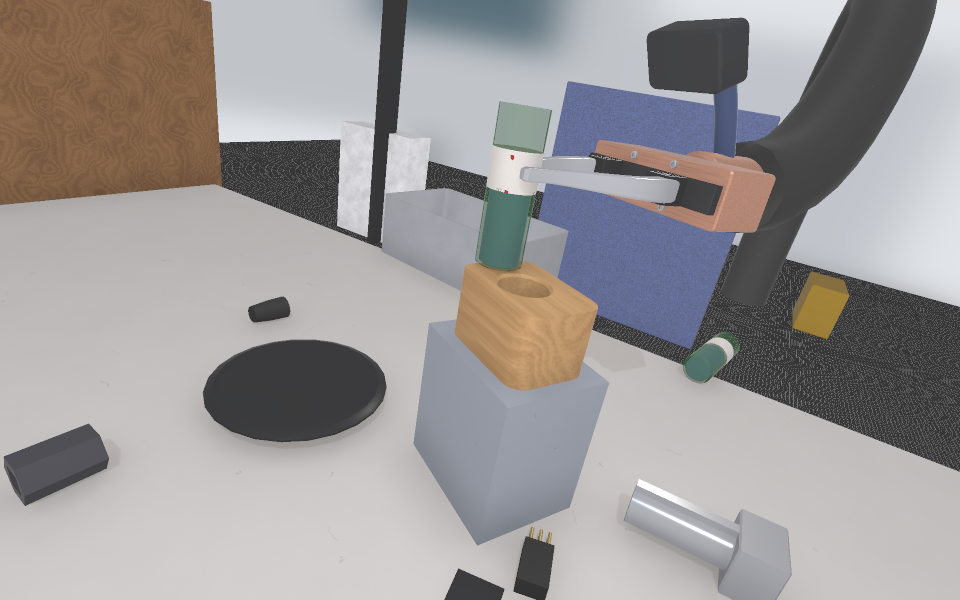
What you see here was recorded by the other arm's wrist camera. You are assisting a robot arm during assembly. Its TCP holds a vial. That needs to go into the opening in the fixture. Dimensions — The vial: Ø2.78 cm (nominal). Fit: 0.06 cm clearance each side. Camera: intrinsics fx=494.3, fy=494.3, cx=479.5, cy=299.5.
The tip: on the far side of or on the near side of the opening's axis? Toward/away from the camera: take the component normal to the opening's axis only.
far side
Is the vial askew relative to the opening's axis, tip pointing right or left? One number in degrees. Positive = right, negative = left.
1
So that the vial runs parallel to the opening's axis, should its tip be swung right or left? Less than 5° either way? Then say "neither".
neither
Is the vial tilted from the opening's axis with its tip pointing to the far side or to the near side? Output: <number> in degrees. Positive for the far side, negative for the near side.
-2
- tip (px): x=498, y=263
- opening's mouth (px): x=524, y=285
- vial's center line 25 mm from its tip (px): x=505, y=222
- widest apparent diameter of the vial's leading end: 43 px
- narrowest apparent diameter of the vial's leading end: 13 px
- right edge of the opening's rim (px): x=550, y=290
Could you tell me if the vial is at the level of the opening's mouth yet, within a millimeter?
yes
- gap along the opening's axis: 0.08 cm
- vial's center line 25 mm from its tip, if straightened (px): x=505, y=222
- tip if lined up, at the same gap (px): x=524, y=283
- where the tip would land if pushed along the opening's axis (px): x=497, y=264
